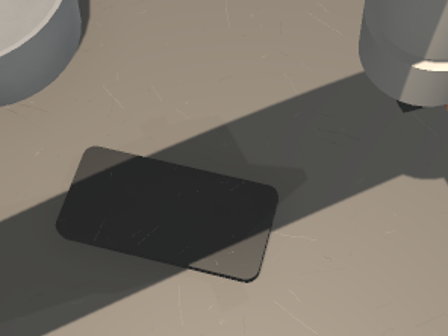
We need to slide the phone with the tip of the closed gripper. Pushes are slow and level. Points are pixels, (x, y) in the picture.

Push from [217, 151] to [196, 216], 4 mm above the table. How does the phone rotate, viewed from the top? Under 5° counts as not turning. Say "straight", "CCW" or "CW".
CW
